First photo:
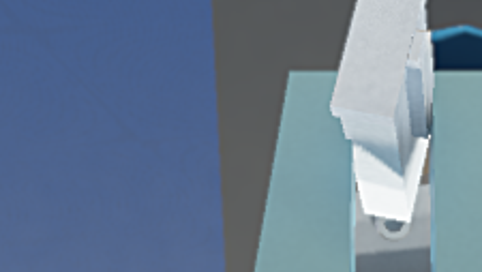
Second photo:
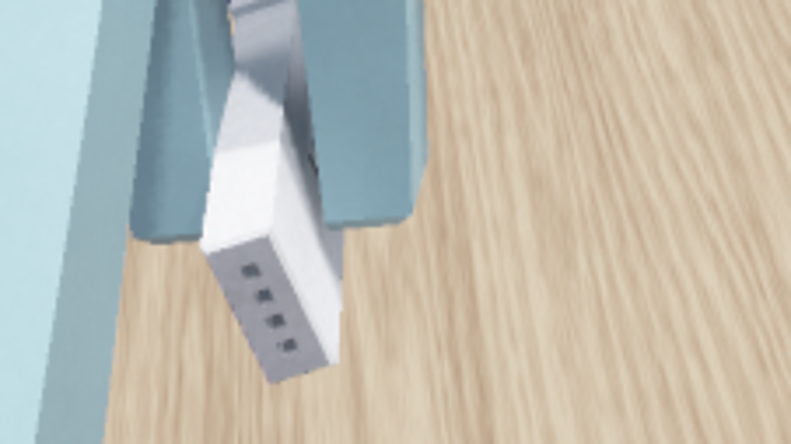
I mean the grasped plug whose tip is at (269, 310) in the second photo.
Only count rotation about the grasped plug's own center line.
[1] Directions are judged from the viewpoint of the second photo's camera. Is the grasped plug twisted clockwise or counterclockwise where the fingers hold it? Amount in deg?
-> 13° counterclockwise

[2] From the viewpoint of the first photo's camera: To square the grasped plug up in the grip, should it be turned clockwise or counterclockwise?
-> counterclockwise
